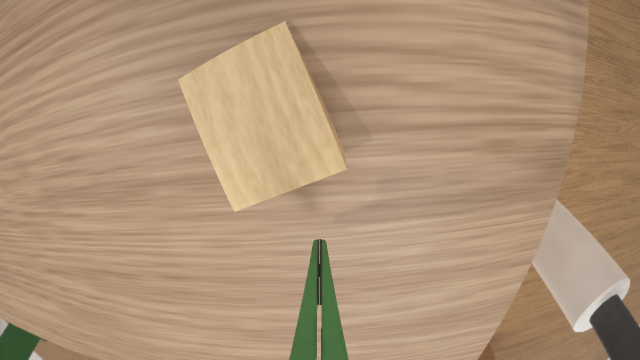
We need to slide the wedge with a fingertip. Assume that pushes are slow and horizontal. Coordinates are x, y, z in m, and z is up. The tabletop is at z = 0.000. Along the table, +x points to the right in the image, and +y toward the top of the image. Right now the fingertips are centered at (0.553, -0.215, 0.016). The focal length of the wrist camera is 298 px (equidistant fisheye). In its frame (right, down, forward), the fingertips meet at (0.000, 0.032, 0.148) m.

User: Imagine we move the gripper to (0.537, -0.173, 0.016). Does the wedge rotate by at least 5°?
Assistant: No

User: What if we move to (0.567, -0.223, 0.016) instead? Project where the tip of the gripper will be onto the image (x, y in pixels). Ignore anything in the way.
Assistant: (345, 254)

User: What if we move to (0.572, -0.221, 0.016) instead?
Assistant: (354, 252)

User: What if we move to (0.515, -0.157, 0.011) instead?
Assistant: (232, 130)

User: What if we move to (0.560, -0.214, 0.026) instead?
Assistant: (333, 254)
